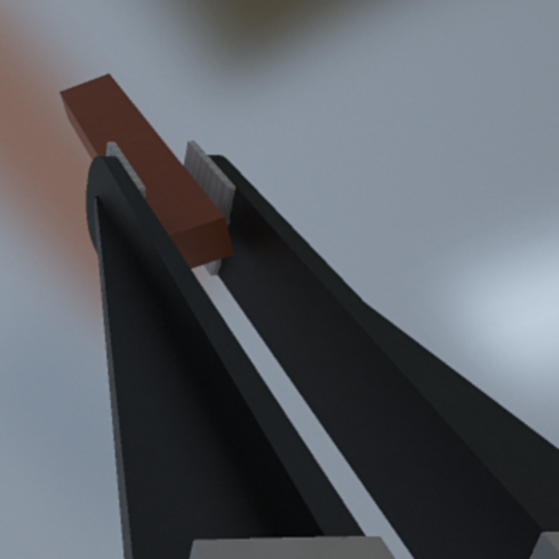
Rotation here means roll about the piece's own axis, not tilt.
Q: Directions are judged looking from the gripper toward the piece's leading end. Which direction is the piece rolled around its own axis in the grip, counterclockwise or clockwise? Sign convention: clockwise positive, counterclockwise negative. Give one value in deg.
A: -22
